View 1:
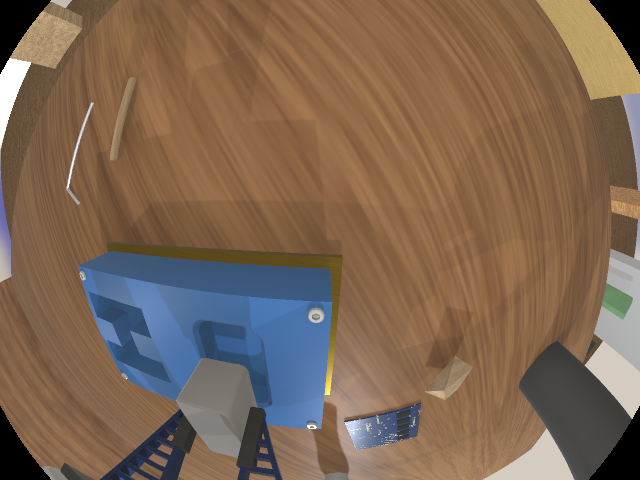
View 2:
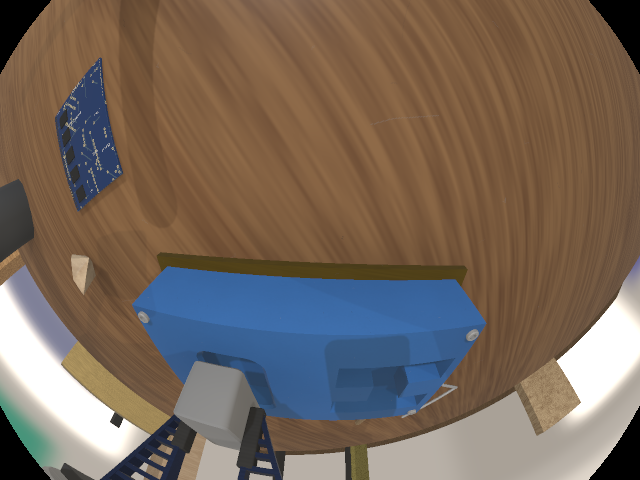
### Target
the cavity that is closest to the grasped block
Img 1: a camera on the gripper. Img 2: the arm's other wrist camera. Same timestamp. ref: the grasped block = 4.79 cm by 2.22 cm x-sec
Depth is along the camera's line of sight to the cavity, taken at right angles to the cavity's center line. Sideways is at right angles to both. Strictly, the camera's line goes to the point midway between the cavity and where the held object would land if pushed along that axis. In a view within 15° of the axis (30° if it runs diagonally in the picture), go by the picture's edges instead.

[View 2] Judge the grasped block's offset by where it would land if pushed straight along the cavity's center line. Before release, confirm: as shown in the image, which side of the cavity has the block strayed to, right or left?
Left

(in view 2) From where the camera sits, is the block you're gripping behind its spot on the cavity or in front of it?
In front
